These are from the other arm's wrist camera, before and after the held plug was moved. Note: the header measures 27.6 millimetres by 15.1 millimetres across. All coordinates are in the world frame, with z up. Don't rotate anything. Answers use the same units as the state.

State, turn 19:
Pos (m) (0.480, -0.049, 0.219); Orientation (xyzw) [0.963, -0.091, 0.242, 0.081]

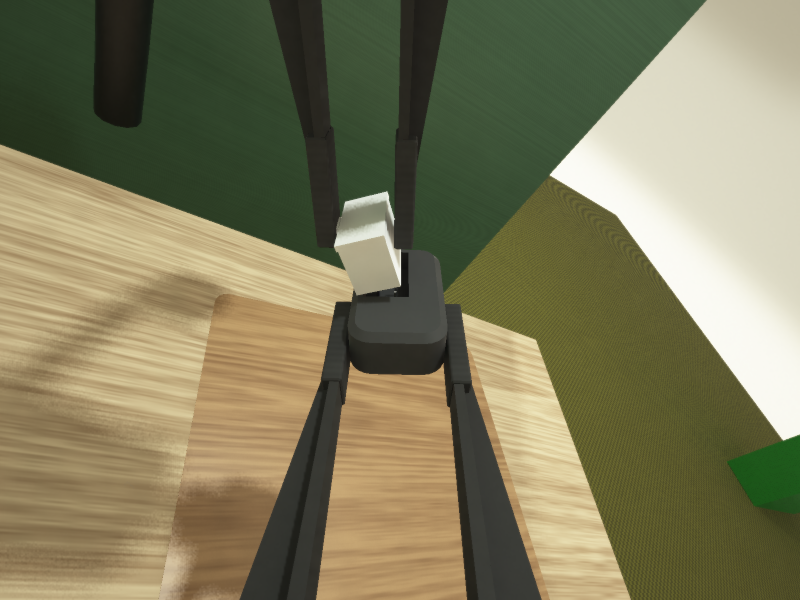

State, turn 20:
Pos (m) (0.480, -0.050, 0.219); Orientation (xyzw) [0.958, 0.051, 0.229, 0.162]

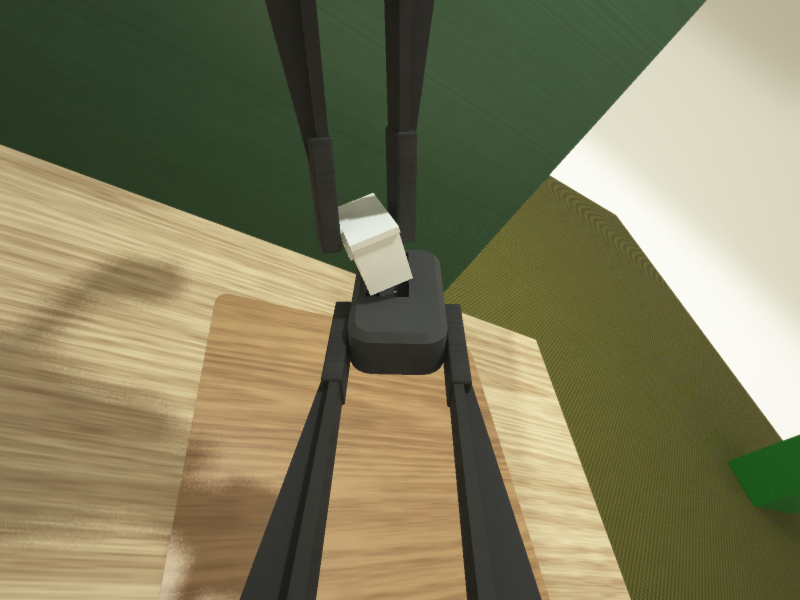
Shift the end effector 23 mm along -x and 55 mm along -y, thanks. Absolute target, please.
(0.457, -0.105, 0.219)
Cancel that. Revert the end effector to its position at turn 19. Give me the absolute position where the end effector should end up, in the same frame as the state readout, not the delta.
(0.480, -0.049, 0.219)
